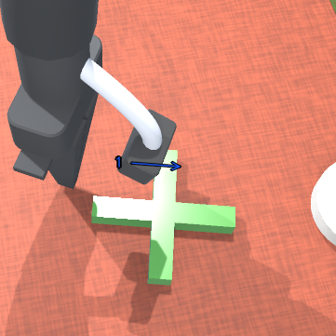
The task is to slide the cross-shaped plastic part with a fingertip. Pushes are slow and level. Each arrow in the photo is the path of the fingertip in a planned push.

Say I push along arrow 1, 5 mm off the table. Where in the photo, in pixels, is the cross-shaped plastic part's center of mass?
(162, 215)

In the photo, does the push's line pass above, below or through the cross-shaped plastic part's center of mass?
Above it

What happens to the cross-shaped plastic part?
It slides, and turns clockwise by about 25° (seen from above).
